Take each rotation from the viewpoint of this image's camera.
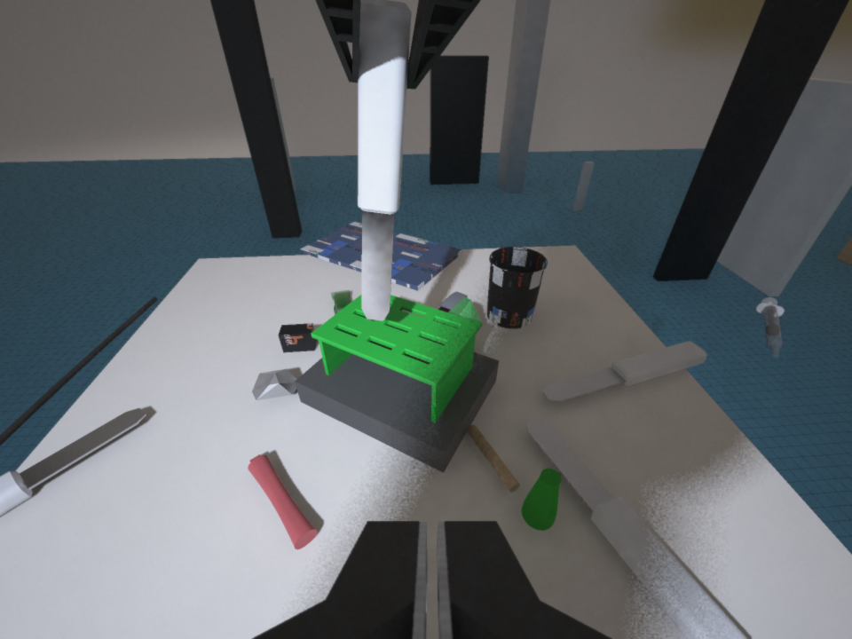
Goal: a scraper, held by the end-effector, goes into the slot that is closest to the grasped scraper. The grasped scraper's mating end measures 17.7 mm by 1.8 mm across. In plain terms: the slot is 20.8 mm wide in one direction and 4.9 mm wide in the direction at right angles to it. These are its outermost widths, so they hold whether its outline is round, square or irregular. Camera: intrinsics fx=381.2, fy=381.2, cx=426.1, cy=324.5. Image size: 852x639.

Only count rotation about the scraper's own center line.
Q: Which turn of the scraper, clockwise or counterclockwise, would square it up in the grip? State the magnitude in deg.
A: 14° counterclockwise
